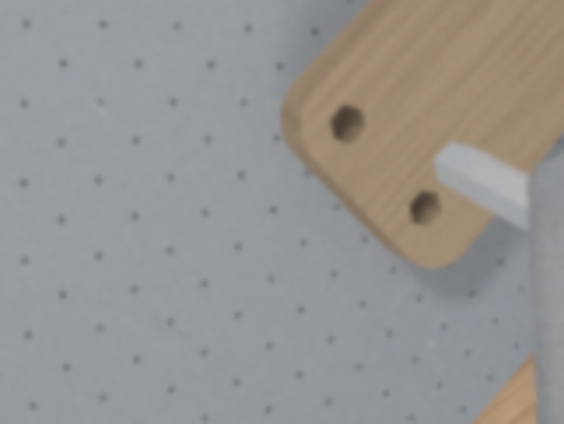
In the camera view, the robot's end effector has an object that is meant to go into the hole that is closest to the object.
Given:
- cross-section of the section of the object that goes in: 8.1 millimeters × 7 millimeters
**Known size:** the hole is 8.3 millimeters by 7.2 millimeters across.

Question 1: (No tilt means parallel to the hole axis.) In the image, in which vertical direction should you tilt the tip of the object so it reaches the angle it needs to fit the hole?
Down
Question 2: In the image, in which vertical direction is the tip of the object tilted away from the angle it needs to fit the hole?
Up
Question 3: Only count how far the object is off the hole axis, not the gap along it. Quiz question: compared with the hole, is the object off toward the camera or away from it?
Away from it
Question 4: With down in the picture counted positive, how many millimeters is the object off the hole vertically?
2.1 mm
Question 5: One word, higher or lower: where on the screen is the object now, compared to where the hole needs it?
lower
